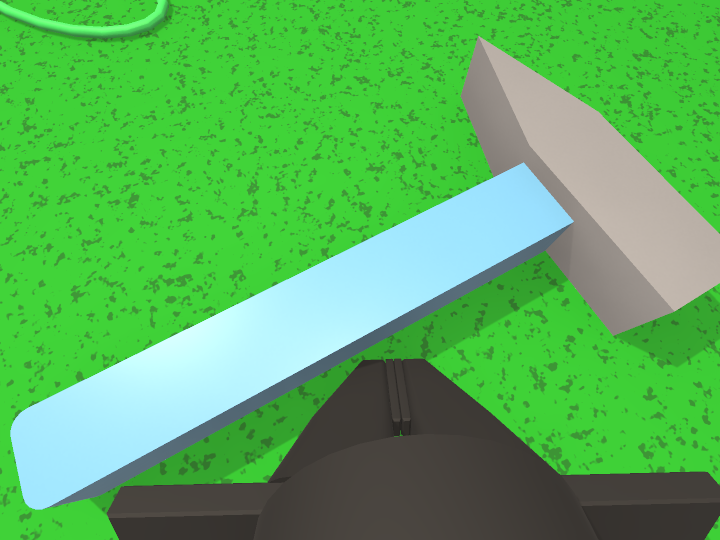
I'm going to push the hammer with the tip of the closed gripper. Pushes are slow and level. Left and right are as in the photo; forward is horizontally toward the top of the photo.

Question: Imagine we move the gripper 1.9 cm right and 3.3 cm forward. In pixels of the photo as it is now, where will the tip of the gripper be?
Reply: (448, 263)

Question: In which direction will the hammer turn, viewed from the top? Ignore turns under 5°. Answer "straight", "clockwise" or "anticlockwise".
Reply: clockwise
